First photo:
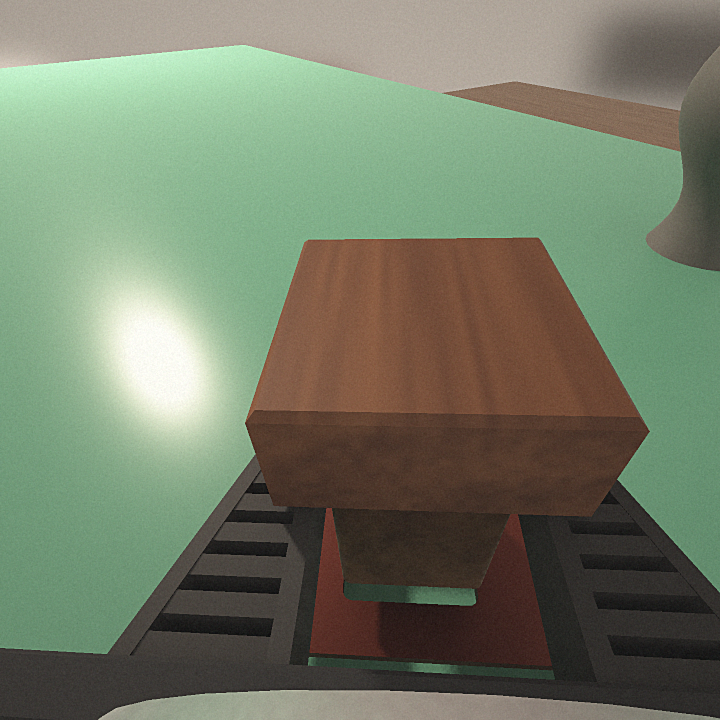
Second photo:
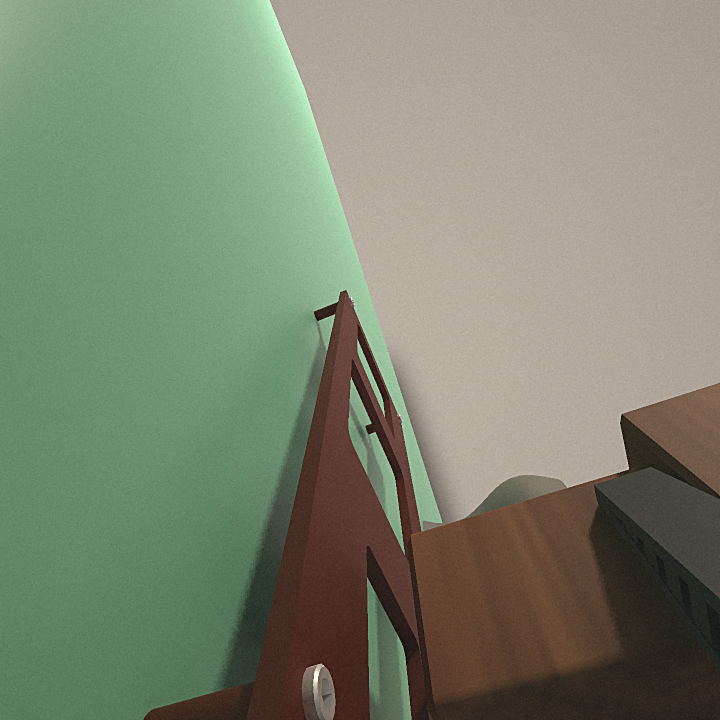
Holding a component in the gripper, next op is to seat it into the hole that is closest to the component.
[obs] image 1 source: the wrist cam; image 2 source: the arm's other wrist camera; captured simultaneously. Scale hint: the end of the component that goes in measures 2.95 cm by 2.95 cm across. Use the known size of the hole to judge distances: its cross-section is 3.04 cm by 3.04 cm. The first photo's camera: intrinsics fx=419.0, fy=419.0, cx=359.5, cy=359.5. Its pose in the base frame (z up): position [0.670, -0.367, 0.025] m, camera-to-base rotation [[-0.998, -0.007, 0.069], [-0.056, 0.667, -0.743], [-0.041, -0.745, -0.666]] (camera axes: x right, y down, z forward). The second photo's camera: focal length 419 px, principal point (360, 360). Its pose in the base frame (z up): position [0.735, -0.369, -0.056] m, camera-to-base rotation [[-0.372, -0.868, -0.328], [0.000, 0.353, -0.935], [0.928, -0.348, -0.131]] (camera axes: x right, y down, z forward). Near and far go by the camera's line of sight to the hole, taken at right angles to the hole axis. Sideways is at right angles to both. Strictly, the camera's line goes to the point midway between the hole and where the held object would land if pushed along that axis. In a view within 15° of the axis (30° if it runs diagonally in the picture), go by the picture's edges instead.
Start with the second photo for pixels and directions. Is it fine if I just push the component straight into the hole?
Yes. It's lined up and straight, so guide it straight in.
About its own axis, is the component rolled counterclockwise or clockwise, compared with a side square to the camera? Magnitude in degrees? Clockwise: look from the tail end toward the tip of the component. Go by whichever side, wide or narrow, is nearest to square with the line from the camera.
Clockwise, 33 deg
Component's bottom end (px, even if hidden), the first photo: (409, 521)
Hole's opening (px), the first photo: (407, 535)
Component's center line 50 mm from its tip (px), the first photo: (422, 369)
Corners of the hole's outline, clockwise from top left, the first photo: (351, 480), (462, 483), (479, 606), (341, 599)
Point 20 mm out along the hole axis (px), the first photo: (411, 493)
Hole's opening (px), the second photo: (401, 676)
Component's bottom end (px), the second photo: (441, 664)
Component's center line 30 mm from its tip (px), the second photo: (627, 617)
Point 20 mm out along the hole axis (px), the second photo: (519, 644)
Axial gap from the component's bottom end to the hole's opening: 7.0 mm
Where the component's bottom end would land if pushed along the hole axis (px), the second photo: (401, 675)
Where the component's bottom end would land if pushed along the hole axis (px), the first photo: (408, 535)
